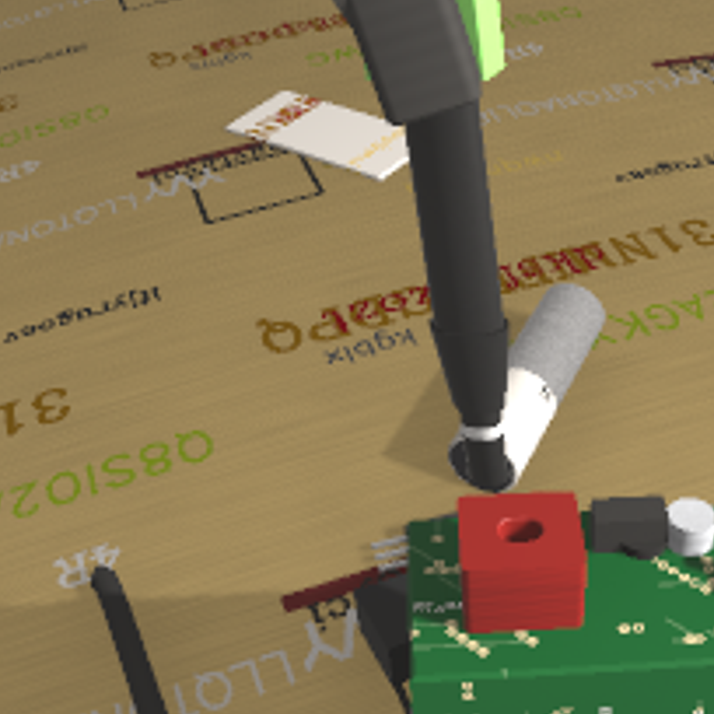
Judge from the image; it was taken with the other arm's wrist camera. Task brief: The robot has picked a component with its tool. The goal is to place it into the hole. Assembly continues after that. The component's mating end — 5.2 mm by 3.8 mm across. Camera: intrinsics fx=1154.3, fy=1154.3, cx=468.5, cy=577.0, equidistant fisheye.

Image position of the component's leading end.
(488, 477)
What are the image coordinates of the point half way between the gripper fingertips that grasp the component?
(437, 76)
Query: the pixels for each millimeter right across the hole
7.4
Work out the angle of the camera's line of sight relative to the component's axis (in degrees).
54.5
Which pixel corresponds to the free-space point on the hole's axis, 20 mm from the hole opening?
(520, 408)
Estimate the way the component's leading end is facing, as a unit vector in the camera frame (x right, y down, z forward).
[0.11, 0.75, 0.65]
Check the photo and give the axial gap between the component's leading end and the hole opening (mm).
11.9
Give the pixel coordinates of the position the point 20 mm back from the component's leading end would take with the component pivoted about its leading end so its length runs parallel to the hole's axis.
(486, 342)
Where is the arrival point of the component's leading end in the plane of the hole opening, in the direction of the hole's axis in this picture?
(490, 546)
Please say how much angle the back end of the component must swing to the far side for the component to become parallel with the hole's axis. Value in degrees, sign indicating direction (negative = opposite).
-3.6
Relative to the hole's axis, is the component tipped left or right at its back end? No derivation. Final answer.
Left
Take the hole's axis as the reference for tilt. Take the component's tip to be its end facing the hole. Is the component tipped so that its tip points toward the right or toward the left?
Its tip points toward the right.
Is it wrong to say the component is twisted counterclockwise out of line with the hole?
Yes
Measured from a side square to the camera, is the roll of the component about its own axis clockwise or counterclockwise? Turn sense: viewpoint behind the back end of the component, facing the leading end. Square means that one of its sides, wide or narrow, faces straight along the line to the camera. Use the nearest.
Clockwise
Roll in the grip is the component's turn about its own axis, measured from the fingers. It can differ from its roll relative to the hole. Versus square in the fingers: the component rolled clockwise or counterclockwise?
Clockwise
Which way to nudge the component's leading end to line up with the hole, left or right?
Right
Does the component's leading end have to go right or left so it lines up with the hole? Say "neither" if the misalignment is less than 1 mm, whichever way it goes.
Right
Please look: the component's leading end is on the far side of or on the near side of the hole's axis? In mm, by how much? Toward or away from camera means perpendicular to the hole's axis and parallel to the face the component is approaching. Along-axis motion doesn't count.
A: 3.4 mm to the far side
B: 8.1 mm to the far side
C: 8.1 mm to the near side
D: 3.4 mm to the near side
D
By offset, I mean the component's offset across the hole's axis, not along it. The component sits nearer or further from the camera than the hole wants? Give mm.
Nearer, 3.4 mm.
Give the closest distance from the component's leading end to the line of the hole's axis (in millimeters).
5.3
